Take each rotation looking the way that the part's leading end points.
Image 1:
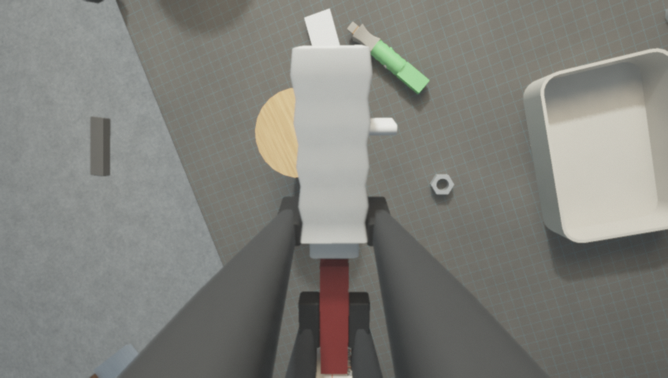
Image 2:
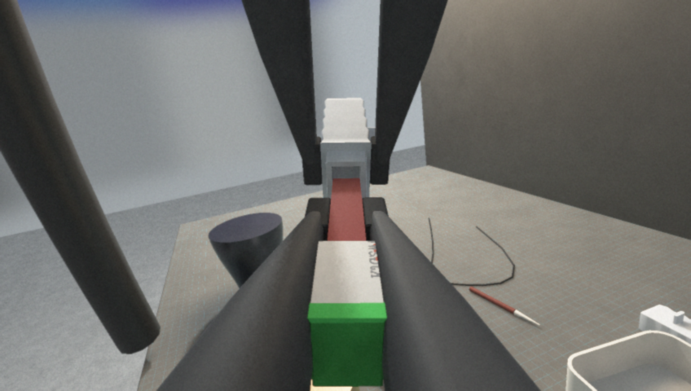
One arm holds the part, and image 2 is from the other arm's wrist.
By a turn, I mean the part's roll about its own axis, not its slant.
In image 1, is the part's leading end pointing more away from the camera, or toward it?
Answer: away

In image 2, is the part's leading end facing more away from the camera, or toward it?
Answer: toward
